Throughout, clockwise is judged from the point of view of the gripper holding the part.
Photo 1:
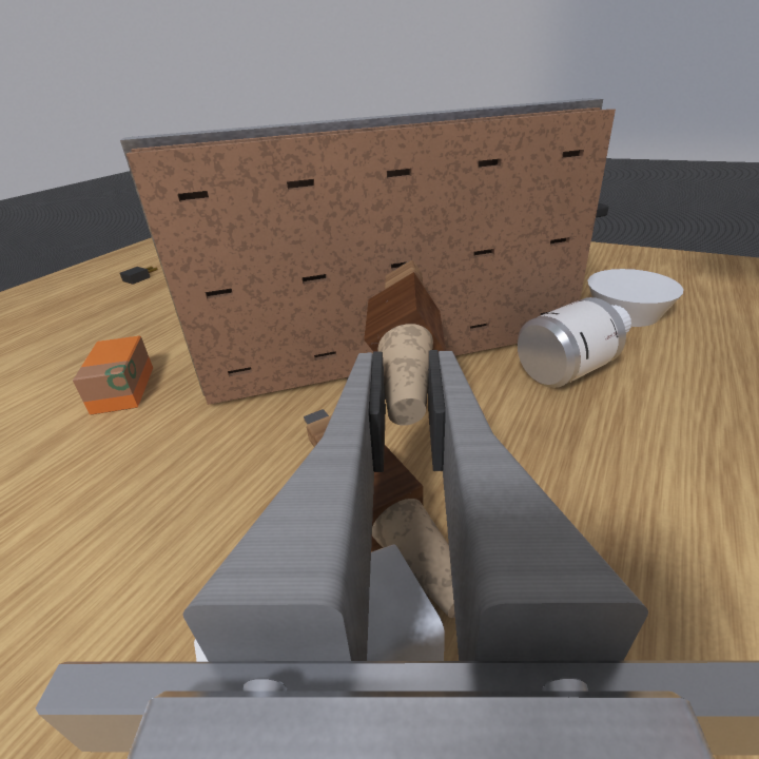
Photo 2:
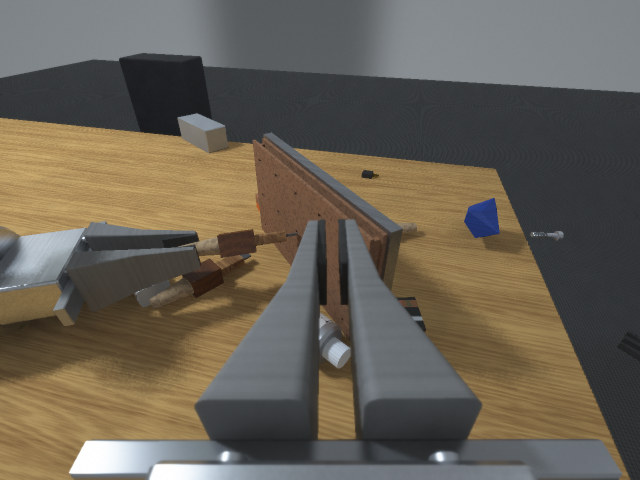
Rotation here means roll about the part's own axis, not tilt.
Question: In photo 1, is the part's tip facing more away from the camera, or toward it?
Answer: away
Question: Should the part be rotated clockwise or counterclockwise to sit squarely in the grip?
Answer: clockwise
